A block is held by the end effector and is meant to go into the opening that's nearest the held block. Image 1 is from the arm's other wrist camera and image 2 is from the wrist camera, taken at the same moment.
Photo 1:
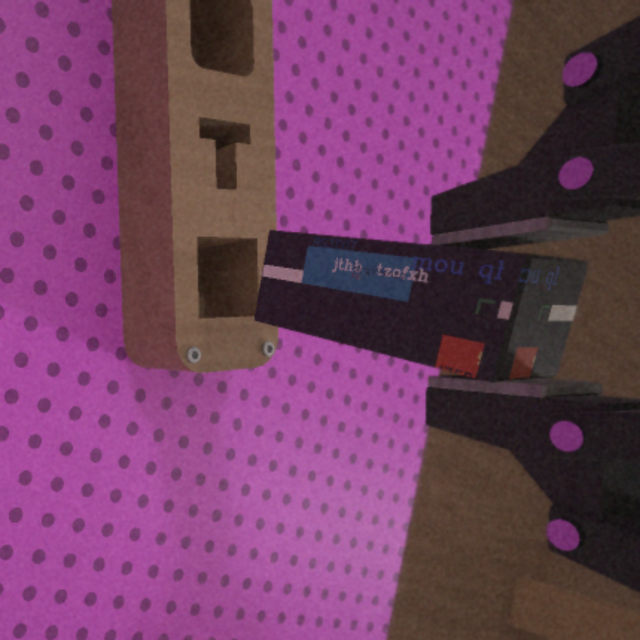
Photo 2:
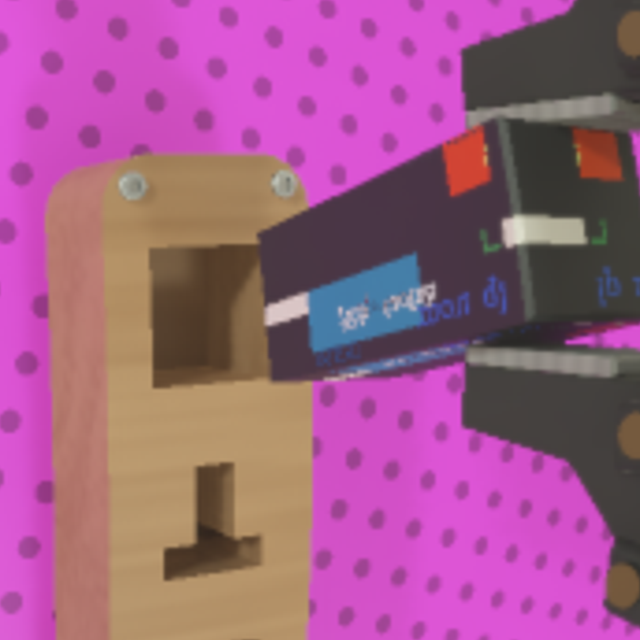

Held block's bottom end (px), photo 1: [290, 277]
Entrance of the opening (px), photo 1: [228, 277]
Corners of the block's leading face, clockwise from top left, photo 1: [268, 232], [325, 238], [310, 317], [254, 317]
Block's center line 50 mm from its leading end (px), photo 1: [506, 314]
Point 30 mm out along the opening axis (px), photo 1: [313, 268]
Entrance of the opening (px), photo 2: [213, 314]
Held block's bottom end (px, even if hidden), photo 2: [324, 307]
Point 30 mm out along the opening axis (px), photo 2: [310, 324]
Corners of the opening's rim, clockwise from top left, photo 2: [148, 247], [269, 243], [273, 378], [153, 389]
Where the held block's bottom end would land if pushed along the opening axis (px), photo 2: [237, 301]
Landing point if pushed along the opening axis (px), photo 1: [216, 284]
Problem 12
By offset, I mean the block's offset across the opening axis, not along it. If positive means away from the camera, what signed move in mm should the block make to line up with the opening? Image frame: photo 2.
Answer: -4.4 mm
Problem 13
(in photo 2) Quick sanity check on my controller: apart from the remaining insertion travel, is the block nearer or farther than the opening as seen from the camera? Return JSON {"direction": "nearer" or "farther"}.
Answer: {"direction": "farther"}
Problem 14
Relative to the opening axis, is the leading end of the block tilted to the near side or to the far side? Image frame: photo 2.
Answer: Far side
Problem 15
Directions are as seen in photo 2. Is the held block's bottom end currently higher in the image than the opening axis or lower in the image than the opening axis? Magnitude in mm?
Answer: Higher, 2.6 mm
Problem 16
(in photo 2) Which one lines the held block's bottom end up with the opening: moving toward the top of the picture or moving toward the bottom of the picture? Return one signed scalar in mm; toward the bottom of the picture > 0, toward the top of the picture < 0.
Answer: +2.6
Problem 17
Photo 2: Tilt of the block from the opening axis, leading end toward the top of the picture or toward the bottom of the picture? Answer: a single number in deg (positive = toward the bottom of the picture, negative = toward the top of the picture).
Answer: +12
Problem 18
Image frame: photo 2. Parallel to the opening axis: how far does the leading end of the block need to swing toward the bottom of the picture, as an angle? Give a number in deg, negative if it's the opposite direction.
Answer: -12
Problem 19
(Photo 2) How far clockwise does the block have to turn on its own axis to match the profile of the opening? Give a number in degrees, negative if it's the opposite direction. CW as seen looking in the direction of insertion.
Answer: -3
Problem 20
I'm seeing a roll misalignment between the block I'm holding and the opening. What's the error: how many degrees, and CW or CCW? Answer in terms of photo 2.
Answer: 3° CW
